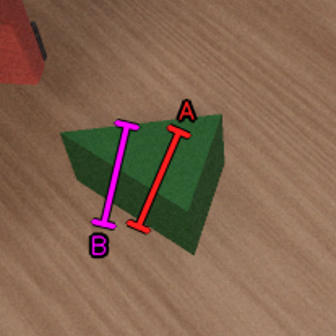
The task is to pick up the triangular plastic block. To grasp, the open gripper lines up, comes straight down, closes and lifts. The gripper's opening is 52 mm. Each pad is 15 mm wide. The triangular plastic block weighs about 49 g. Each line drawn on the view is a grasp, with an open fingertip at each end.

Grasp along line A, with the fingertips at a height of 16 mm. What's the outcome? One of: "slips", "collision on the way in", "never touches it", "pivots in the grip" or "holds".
holds
